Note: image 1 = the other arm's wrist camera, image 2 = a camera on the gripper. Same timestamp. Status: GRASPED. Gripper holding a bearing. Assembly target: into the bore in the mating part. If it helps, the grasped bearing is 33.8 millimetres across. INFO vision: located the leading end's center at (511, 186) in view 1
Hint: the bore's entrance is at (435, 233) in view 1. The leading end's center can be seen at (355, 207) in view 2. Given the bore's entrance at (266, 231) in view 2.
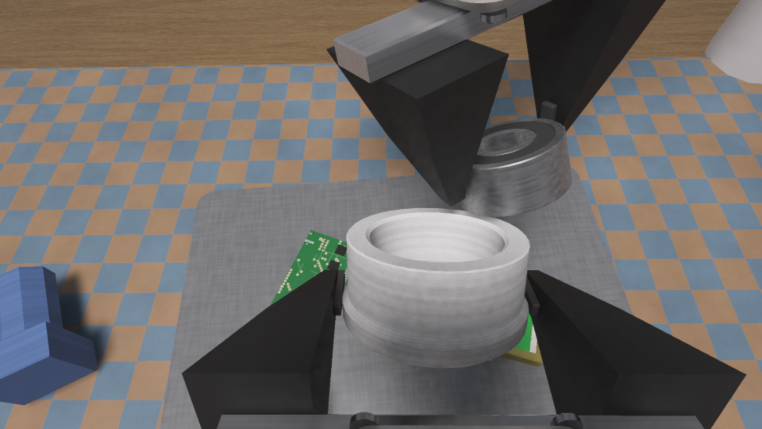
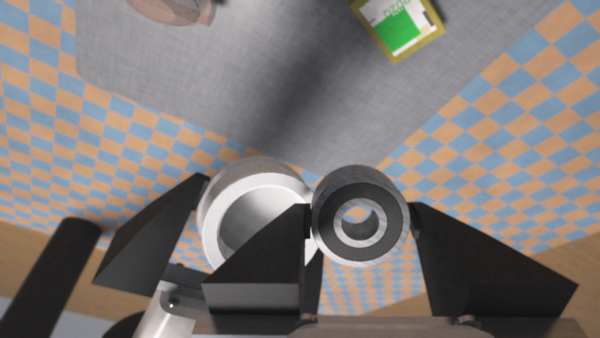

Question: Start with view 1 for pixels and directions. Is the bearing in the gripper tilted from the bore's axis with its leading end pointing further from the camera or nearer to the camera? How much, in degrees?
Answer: 14 degrees further
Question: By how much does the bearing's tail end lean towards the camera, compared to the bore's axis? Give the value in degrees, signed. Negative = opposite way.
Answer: 14
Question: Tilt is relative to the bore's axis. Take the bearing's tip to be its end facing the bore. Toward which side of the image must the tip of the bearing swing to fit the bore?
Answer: Left
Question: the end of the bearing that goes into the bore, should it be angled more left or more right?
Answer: left
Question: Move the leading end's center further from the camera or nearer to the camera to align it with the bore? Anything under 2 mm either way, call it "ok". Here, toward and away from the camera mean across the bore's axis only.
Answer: Nearer
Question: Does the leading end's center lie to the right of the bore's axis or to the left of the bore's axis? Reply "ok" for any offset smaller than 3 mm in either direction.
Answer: Right
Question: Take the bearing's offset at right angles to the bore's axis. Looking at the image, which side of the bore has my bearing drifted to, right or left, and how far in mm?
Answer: Right, 19.9 mm
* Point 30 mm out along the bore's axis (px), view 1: (441, 115)
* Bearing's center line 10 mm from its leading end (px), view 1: (505, 157)
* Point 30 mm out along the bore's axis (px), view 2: (288, 272)
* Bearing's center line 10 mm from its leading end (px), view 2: (358, 217)
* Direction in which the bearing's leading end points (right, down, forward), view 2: [0.05, -0.24, 0.97]
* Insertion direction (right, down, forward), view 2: [-0.31, -0.22, 0.92]
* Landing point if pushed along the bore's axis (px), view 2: (347, 201)
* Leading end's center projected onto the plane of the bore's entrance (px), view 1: (509, 208)
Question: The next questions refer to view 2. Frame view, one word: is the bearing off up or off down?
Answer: up
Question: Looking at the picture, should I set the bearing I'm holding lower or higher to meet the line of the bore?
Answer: lower
